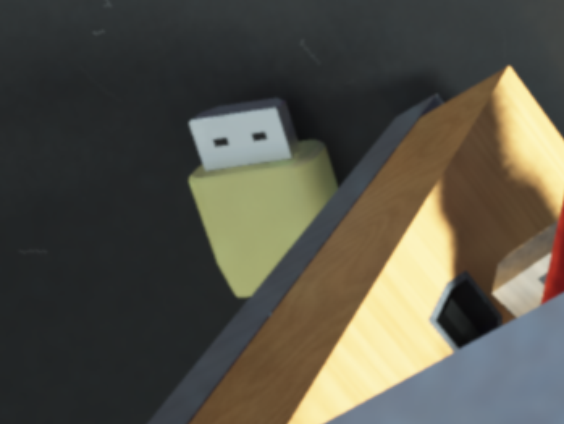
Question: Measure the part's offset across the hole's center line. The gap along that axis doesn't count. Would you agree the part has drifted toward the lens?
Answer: No
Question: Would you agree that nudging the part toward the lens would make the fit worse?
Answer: No
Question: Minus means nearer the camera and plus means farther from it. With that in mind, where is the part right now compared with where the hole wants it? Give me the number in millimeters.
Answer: +2.5 mm
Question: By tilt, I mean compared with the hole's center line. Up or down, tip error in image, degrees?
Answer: Down 5°
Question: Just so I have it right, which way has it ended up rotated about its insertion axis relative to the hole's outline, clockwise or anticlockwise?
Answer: Anticlockwise
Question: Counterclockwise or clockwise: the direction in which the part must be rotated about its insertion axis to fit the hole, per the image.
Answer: clockwise
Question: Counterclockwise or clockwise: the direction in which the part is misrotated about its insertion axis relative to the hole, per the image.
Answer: counterclockwise
